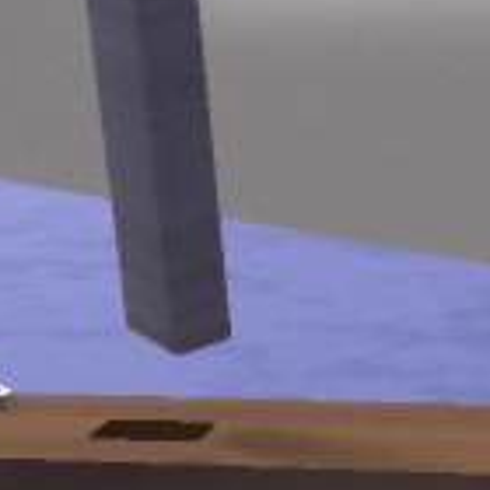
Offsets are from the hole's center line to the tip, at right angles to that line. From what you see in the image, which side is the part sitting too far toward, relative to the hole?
The right
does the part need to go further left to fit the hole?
yes
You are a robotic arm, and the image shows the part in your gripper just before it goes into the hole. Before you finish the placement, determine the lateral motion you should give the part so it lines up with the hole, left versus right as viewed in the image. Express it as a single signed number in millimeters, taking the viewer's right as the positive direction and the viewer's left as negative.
-3.0 mm
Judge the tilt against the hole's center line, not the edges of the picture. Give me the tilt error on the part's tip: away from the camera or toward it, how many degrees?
Away from the camera, 12°
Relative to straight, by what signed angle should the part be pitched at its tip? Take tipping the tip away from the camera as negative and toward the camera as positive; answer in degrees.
+12°
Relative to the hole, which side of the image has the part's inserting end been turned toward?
Right
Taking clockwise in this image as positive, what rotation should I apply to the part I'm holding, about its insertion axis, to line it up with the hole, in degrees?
-43°
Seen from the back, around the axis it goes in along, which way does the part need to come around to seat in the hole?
Counterclockwise
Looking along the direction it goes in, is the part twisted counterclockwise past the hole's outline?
No.
